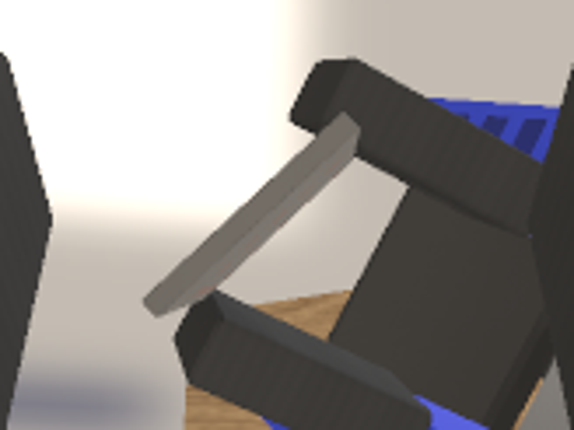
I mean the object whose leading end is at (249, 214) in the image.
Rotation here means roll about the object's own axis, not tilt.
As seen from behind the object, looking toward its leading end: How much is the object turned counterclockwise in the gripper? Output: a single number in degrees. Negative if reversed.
20
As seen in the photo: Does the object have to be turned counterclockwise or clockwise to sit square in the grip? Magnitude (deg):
counterclockwise, 20°
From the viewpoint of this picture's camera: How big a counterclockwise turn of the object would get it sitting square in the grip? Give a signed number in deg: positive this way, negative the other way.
20
